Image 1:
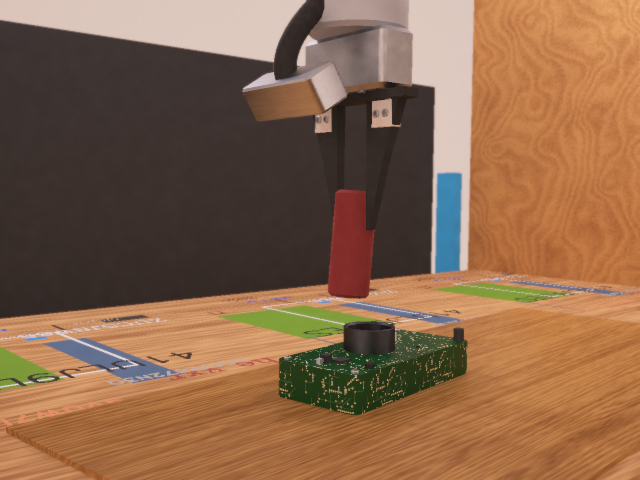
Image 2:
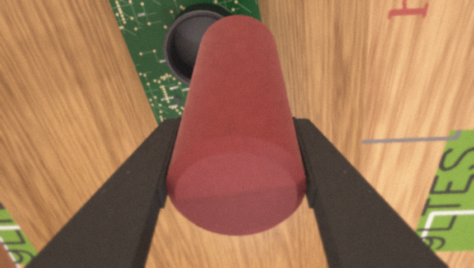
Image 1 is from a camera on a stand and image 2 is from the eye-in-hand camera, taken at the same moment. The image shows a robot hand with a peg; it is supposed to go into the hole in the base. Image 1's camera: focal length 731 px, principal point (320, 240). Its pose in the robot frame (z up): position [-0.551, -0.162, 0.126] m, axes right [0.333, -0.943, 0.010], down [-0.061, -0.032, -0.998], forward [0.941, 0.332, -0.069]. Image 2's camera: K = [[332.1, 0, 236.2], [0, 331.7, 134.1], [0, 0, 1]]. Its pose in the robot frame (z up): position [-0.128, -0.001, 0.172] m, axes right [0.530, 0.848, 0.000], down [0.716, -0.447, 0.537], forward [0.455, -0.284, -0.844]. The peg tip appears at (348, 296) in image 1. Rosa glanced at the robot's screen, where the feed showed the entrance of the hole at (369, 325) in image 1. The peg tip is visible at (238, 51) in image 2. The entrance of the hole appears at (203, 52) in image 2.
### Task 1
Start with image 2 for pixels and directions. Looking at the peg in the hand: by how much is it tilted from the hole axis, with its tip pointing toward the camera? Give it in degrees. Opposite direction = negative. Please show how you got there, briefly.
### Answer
If it were straight, the peg would be seen about 18° from end-on
It's seen about 23° from end-on
Its back end leans 23 - 18 = 5° away from the camera, so its tip points toward the camera
Final answer: 5
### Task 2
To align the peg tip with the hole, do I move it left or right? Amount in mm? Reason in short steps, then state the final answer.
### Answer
Tip at (238, 51), hole at (203, 52)
Gap along the axis ≈ 18.1 mm
Pushed straight in, it lands at (238, 37)
Its miss has a component of 31.9 px right
Scale that way ≈ 2.46 px/mm
Offset = 31.9 / 2.46 = 13.0 mm
Final answer: left, 13.0 mm
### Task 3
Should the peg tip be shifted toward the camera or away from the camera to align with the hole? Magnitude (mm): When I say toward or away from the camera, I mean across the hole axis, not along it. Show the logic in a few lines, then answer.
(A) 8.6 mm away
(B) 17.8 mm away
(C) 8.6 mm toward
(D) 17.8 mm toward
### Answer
Image 2: tip at (238, 51), hole at (203, 52)
Image 1: tip at (348, 296), hole at (369, 325)
Let g be the gap along the axis, d the offset away from image 2's camera, and s the offset to the right in image 2
s ≈ 13.0 mm
In image 2 it looks -3.7 mm out along the axis: 0.33 g + 0.93 d - 0.13 s = -3.7
In image 1 it looks 18.9 mm out along the axis: 0.98 g + 0.1 d + 0.15 s = 18.9
Solving: g = 18.2 mm, d = -8.6 mm
Final answer: A
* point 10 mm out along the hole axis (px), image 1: (369, 310)
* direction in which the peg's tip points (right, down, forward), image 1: [-0.08, 1.00, 0.02]
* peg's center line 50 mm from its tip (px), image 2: (236, 137)
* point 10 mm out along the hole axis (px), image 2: (201, 61)
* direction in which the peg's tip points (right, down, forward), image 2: [0.01, -0.60, 0.80]
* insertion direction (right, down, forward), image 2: [0.00, -0.54, 0.84]
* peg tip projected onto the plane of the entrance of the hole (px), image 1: (347, 323)
